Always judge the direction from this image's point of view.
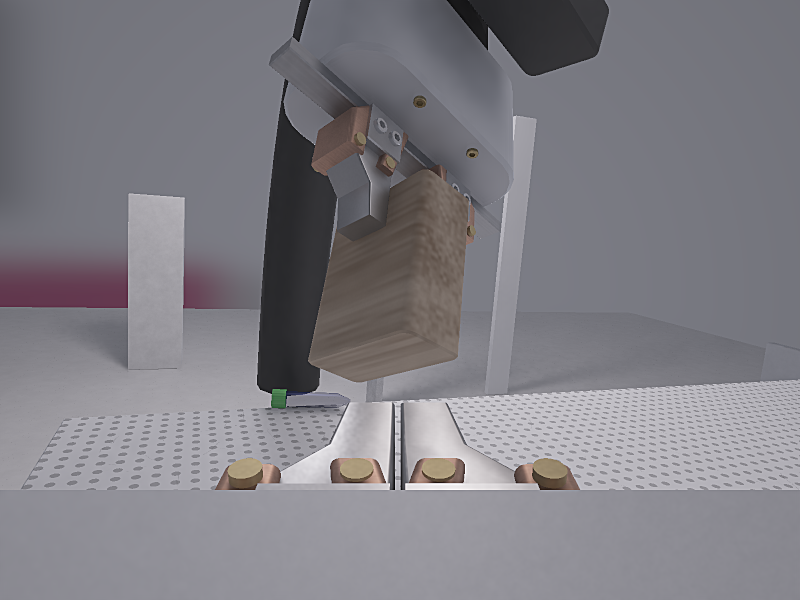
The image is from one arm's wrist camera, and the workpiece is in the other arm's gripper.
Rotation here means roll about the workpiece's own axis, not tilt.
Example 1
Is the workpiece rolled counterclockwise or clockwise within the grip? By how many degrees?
counterclockwise, 4 deg
